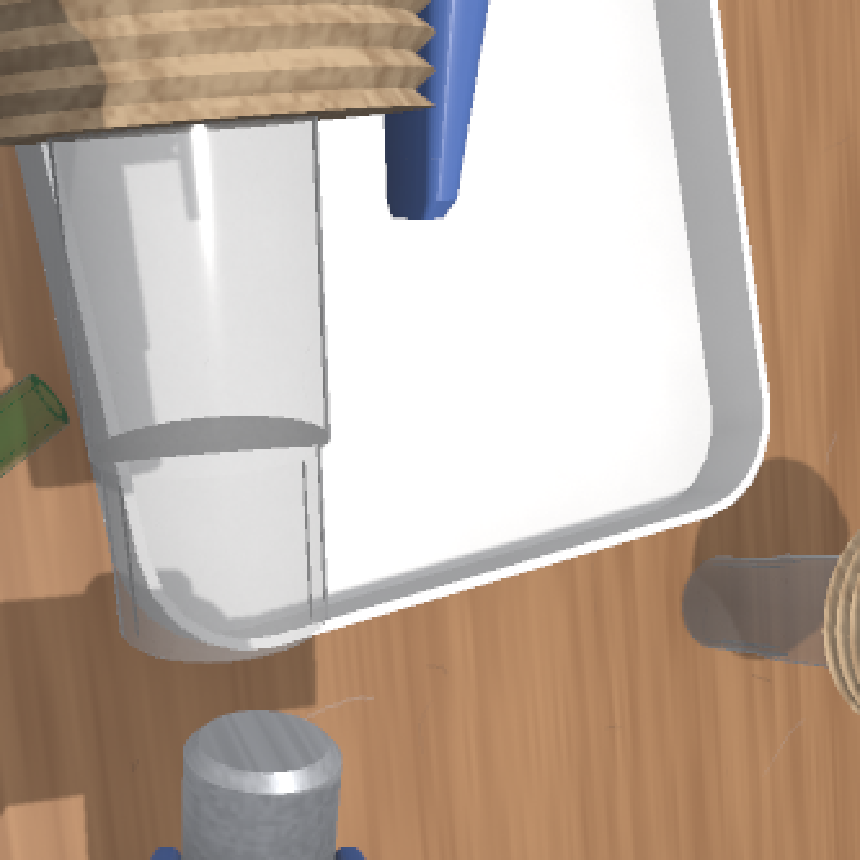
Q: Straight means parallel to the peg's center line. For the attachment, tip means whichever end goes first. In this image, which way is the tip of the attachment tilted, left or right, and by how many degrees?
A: Right, 6 degrees
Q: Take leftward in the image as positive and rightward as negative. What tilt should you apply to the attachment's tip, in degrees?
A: 6°
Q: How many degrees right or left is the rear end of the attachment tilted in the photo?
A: 6° left.
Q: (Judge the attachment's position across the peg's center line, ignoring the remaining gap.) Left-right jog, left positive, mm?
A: -6 mm
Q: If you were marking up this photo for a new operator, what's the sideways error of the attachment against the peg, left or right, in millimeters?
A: Left, 6 mm
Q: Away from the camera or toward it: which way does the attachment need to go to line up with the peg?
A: away
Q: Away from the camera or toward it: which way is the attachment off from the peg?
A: toward
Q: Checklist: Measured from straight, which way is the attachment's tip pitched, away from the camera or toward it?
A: The tip is pitched 2° away from the camera.
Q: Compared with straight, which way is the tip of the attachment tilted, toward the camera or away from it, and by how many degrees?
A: Away from the camera, 2°
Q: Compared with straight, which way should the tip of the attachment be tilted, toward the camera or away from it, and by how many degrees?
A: Toward the camera, 2°
